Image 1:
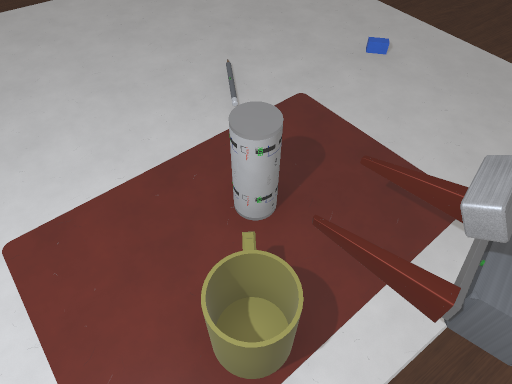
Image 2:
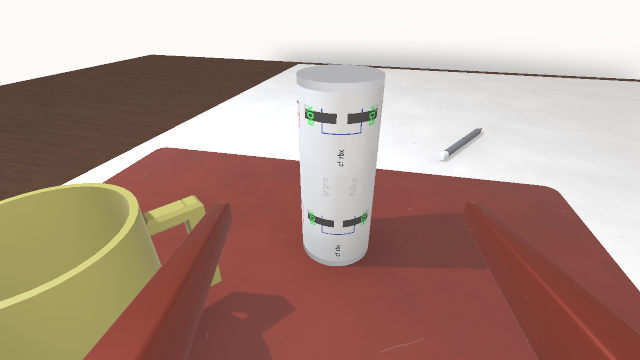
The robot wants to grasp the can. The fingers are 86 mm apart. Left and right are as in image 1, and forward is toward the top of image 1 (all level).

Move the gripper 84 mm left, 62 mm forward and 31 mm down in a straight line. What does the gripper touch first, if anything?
Nothing
